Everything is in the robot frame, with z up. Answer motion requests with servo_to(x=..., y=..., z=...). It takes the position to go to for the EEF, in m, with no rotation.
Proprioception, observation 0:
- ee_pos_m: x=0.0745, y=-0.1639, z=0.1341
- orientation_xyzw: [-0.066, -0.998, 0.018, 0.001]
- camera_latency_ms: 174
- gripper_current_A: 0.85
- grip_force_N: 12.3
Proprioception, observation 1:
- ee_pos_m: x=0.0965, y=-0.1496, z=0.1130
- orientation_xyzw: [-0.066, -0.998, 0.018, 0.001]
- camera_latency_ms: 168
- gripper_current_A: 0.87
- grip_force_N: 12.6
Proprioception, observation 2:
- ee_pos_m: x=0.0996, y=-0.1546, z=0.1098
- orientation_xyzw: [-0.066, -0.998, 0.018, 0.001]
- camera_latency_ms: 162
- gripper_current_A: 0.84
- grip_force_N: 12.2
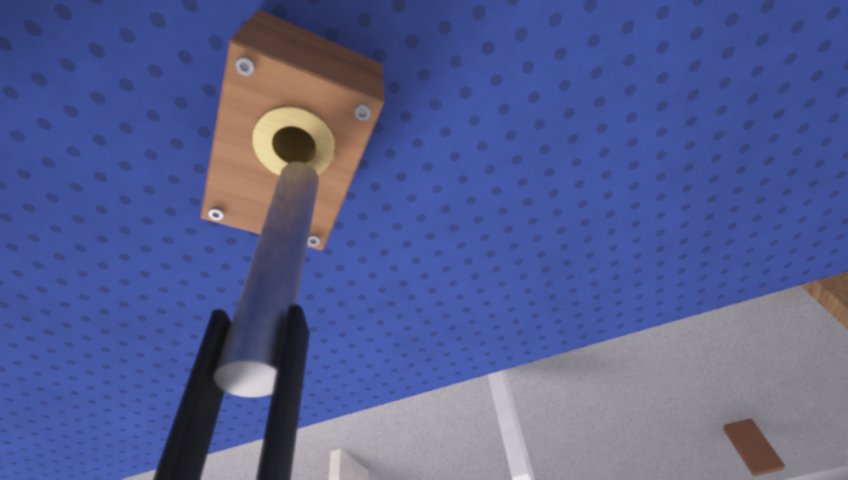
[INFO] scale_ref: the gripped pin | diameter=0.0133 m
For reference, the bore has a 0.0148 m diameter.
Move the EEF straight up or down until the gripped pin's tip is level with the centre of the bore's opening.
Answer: servo_to(x=0.0996, y=-0.1546, z=0.1043)

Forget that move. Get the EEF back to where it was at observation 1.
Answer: servo_to(x=0.0965, y=-0.1496, z=0.1130)
